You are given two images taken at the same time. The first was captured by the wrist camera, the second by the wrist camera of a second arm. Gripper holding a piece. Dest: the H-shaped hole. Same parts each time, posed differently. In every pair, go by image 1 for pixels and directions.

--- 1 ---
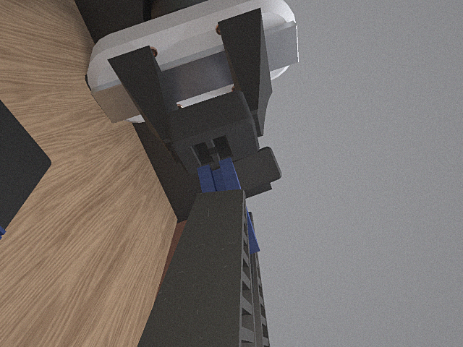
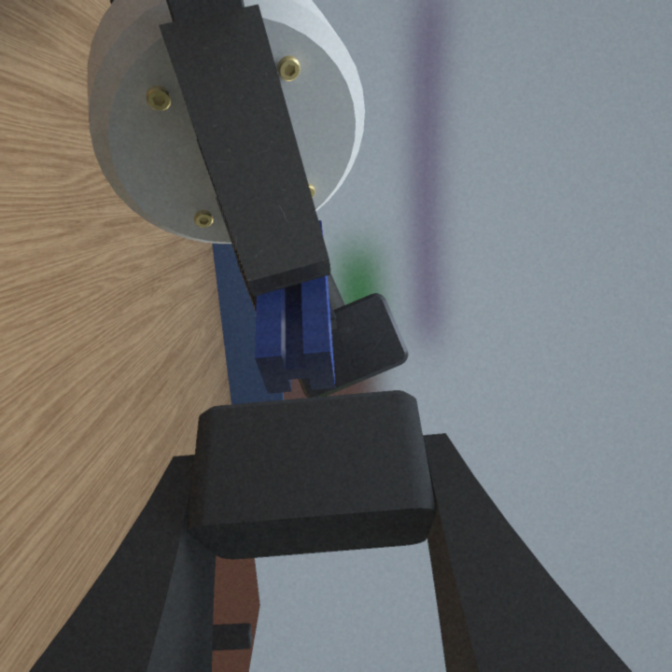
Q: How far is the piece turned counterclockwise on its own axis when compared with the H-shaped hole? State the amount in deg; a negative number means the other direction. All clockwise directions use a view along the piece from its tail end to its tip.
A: 0
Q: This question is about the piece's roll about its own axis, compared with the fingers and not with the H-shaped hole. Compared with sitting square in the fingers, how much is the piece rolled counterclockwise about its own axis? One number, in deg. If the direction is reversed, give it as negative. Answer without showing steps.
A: 0
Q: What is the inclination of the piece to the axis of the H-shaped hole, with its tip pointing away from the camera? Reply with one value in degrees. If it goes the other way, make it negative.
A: 0
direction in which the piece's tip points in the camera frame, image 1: [-0.24, -0.80, 0.55]

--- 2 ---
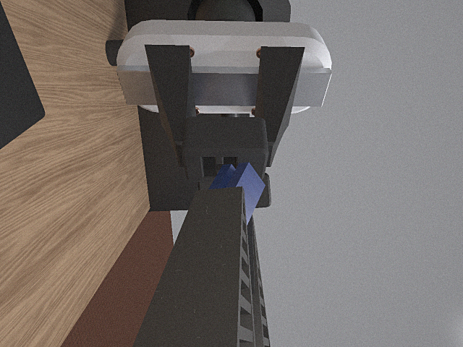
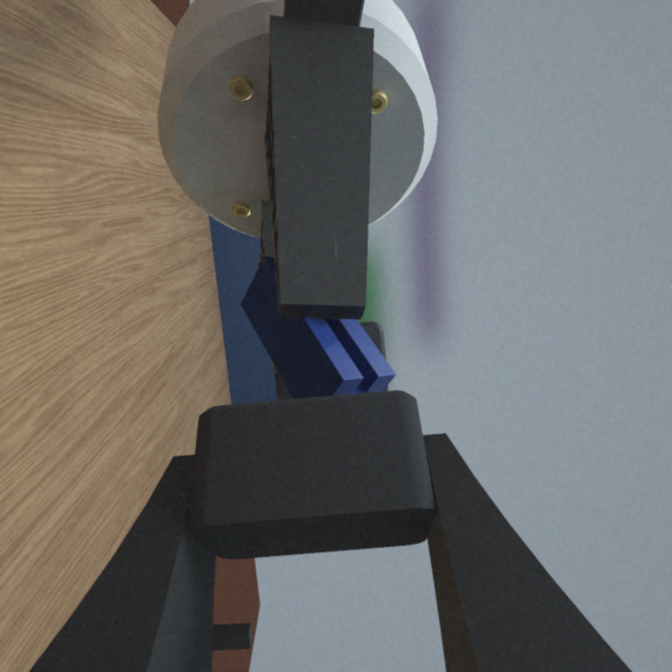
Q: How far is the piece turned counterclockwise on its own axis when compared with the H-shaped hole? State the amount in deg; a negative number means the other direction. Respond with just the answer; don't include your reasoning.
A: 36
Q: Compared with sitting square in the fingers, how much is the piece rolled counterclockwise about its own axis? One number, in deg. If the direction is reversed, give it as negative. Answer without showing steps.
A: 25
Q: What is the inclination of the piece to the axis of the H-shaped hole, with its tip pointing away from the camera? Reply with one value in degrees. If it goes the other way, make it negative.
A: 0
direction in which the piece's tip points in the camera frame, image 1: [0.41, -0.75, 0.52]

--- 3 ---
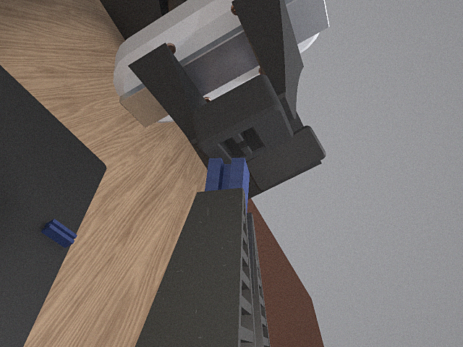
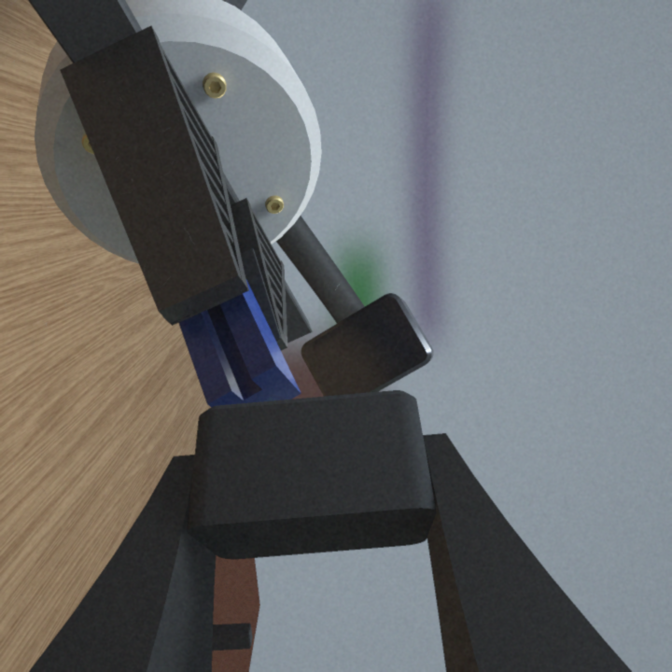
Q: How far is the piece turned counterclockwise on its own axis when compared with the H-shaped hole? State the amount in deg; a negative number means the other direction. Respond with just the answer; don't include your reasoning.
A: -13
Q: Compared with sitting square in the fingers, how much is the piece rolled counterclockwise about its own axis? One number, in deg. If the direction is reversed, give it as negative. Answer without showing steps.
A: -1
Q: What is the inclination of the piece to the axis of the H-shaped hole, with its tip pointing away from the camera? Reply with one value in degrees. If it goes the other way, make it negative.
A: -6
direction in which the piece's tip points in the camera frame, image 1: [0.08, -0.91, 0.41]

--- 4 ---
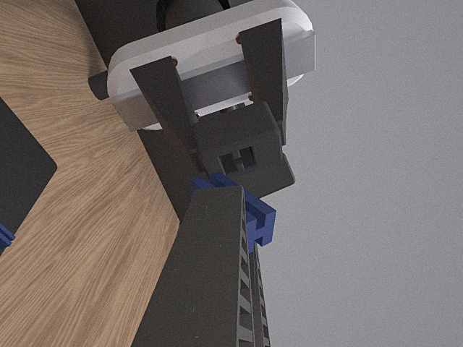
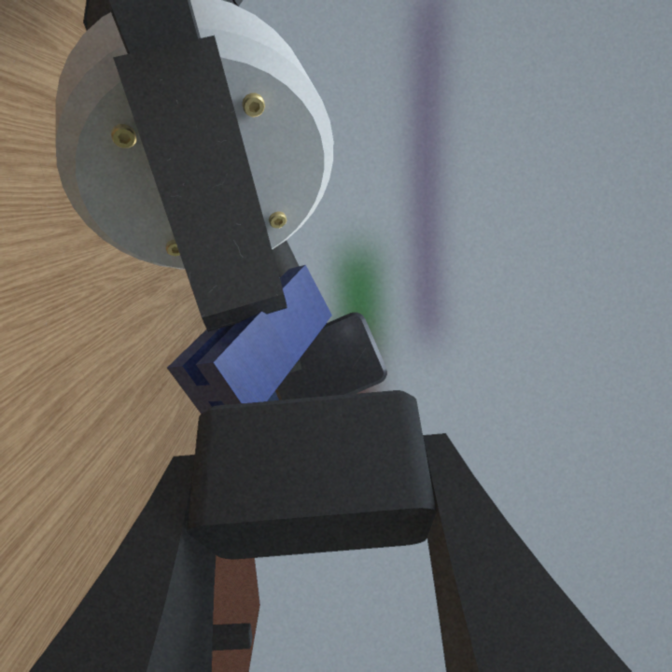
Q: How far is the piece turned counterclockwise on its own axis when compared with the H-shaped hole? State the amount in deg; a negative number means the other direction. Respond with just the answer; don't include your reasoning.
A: -27
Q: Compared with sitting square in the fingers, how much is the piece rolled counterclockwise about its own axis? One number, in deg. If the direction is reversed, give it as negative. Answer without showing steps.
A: -31
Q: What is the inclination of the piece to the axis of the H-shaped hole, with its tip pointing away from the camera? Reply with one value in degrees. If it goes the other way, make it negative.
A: 19
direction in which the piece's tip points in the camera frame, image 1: [-0.60, -0.40, 0.69]

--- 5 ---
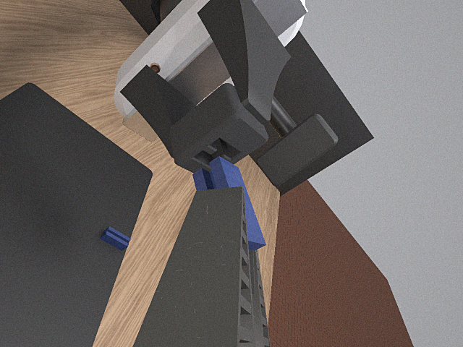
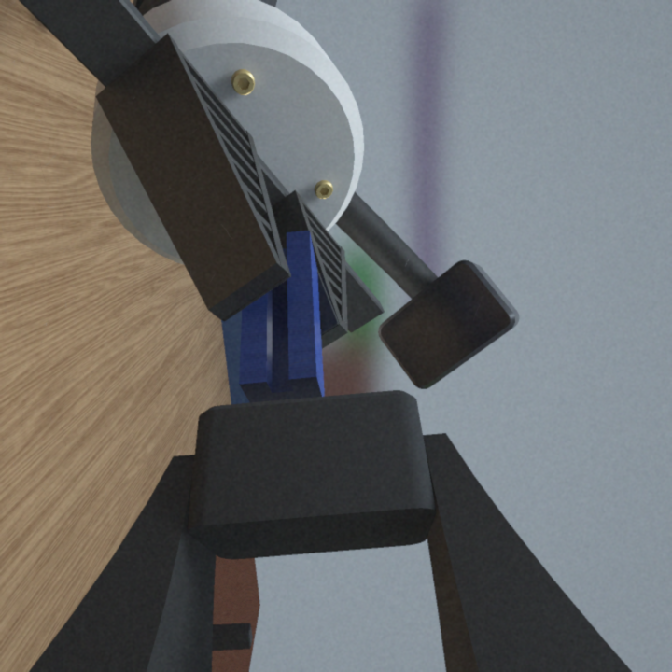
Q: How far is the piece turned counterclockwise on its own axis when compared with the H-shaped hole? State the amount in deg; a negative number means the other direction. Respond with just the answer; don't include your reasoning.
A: -2
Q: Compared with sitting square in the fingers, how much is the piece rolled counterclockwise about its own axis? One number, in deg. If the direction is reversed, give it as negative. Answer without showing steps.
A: 25
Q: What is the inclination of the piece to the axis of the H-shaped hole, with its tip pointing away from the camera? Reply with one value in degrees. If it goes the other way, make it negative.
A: -3
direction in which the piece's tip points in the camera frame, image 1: [-0.28, -0.82, 0.50]

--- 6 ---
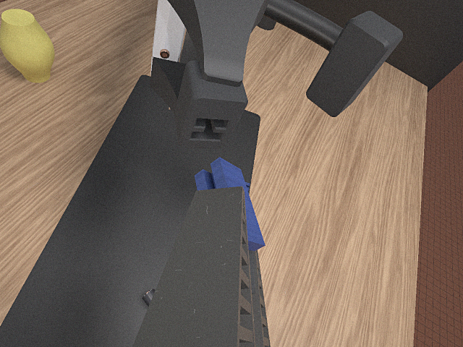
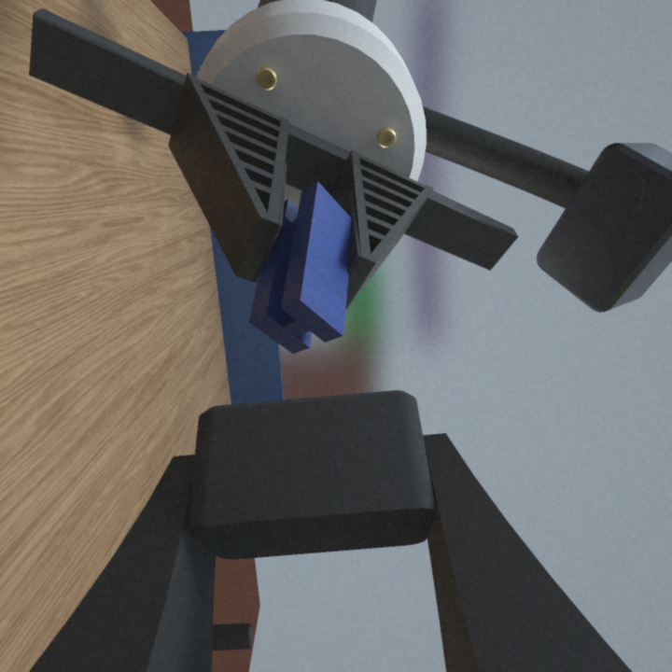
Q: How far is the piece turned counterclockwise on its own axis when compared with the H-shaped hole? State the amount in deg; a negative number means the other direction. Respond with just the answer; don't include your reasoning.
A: -33
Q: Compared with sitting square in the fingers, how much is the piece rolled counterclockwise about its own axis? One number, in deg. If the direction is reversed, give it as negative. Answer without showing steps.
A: 27
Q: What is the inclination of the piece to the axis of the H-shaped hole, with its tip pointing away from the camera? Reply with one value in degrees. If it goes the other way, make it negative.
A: 8
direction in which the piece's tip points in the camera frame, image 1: [-0.24, -0.80, 0.56]
